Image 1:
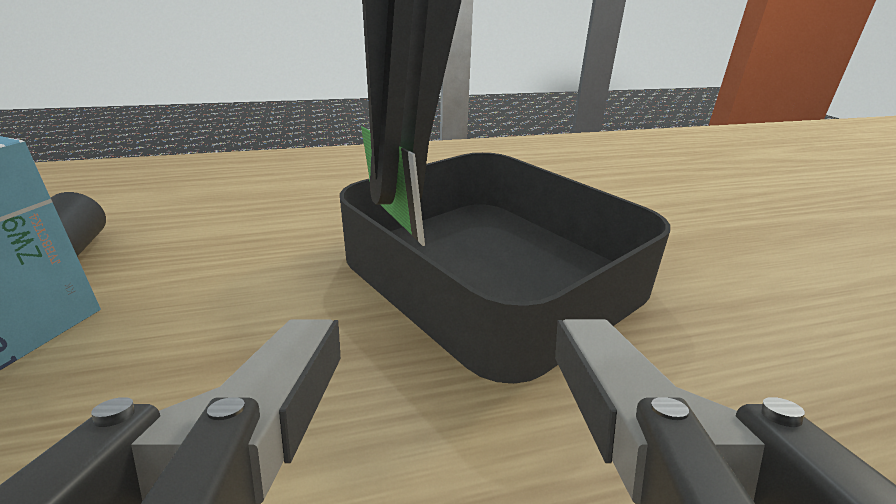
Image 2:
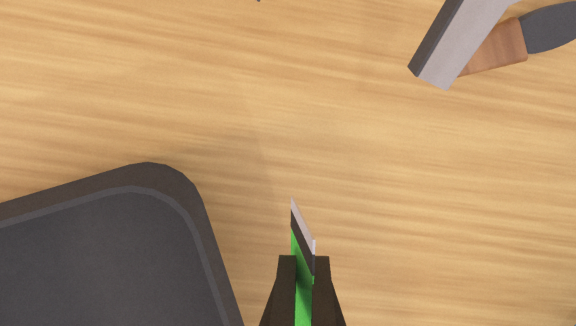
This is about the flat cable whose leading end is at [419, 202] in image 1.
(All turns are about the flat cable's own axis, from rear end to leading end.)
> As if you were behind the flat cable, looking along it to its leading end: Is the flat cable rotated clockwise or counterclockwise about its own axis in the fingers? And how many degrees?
Clockwise, 13 deg
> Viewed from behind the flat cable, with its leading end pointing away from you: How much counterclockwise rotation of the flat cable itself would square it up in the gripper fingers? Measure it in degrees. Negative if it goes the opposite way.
13
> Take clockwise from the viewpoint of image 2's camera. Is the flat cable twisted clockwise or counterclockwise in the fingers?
Counterclockwise
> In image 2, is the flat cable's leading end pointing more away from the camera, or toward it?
Toward
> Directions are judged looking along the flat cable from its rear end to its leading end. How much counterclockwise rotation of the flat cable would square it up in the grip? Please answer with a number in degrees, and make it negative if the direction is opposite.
13
